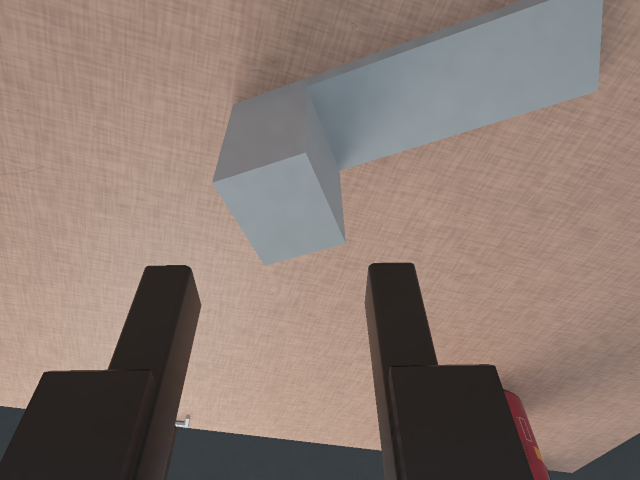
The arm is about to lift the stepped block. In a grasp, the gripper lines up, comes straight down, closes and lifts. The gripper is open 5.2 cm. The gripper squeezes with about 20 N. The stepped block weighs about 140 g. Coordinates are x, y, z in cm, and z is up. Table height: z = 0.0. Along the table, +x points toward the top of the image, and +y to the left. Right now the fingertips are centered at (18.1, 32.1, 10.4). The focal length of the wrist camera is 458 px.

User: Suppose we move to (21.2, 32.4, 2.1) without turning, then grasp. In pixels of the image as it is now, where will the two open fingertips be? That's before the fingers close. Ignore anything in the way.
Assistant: (214, 76) and (345, 75)

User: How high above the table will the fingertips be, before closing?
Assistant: 2.1 cm

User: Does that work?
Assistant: No.

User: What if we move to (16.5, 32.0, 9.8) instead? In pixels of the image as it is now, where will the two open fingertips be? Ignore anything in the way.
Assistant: (212, 304) and (364, 302)

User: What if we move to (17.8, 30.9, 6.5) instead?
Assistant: (248, 213) and (387, 212)

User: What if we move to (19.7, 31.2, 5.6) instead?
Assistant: (238, 158) and (382, 157)

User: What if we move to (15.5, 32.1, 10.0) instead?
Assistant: (212, 326) and (360, 324)
